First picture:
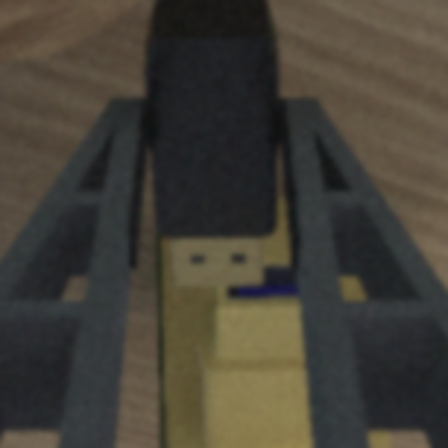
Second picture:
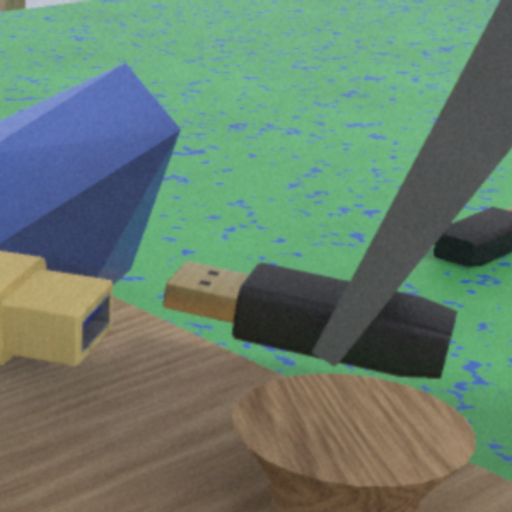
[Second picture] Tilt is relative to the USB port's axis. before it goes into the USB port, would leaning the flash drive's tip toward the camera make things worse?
yes
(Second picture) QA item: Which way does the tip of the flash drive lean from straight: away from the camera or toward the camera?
The tip leans 2° toward the camera.
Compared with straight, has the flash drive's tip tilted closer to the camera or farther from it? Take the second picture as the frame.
Closer to the camera.
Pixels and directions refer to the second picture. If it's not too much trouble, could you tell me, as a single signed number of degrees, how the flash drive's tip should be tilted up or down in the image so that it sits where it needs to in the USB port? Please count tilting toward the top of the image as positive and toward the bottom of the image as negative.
-4°
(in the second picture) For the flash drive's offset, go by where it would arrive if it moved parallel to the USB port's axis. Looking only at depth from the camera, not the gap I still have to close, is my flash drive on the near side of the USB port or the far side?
It's on the far side.
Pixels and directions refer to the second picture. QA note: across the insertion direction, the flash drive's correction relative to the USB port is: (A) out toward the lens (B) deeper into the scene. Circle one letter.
A
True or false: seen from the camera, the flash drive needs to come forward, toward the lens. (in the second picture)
True
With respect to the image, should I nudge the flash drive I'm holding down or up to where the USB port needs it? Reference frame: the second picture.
down
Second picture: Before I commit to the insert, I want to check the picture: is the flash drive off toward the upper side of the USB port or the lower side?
It's off toward the upper side in the picture.
